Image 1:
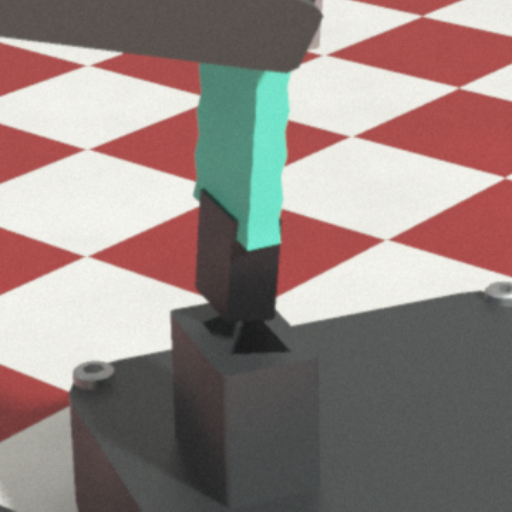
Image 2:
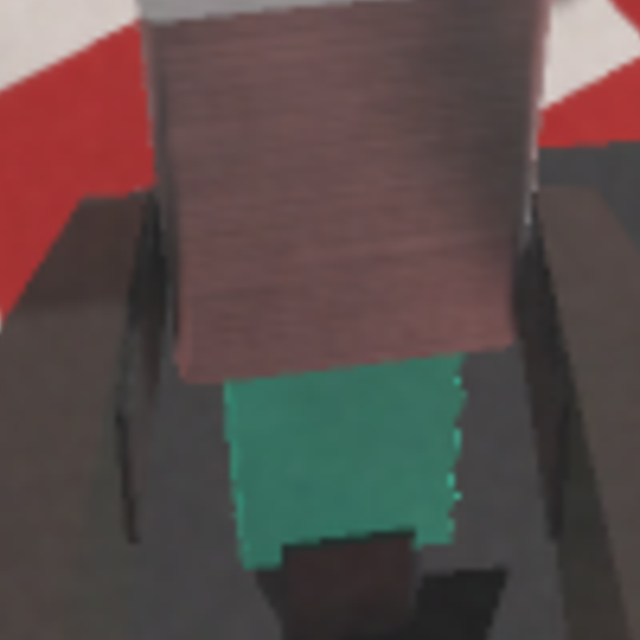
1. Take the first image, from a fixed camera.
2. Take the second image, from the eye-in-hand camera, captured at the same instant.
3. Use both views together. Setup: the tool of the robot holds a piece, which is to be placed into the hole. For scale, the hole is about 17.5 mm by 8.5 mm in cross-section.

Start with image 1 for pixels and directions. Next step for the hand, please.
Swing the piece's upper end 4 degrees left and 6 degrees away from the camera, pivoting on its leading end. Roll it 7 degrees clockwise, as seen from its upper end. Shift the piece 2 mm right and 6 mm toward the camera. Then slide it straight in.
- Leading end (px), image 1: (230, 301)
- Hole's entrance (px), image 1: (242, 333)
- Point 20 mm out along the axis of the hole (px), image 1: (238, 206)
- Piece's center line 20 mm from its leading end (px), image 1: (237, 182)
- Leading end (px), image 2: (345, 606)
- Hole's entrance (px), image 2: (415, 617)
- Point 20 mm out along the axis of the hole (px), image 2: (388, 513)
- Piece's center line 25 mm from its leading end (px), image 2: (343, 457)
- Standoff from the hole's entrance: 2 mm
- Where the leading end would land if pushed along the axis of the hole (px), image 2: (349, 618)
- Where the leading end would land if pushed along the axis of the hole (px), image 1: (231, 316)
